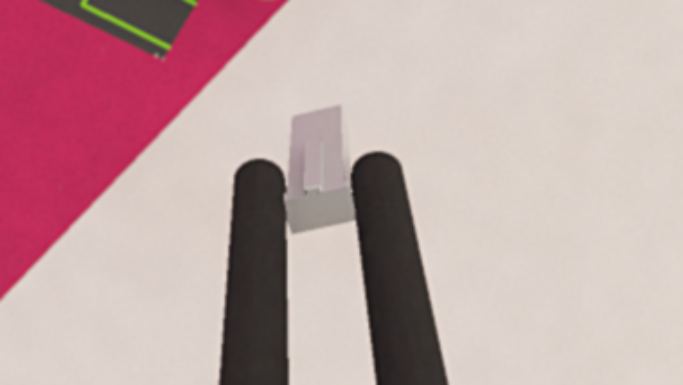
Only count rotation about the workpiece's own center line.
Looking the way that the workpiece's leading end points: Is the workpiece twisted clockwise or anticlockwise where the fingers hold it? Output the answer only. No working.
anticlockwise

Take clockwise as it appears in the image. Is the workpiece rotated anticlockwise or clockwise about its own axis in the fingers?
anticlockwise
